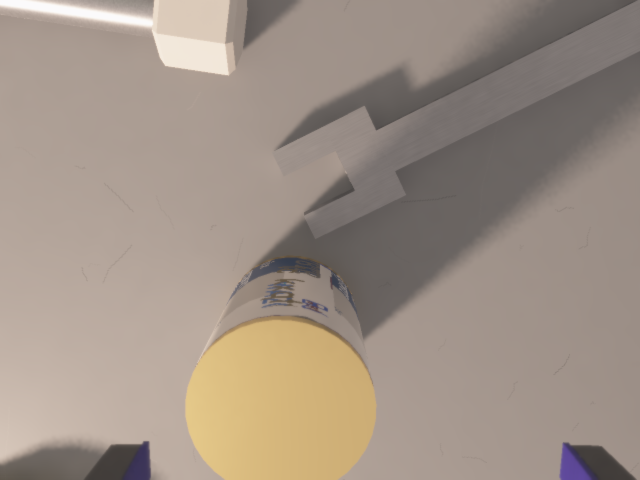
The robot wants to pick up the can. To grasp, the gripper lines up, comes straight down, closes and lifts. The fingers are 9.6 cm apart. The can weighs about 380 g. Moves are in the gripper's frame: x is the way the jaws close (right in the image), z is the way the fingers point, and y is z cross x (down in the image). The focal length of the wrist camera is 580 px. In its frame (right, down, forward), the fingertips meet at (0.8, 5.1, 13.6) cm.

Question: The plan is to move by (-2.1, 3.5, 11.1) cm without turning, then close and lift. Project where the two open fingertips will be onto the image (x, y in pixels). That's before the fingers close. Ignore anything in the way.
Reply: (176, 386) and (398, 387)

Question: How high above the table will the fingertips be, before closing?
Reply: 8.3 cm

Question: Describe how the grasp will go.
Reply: It's held firmly, and lifts cleanly.
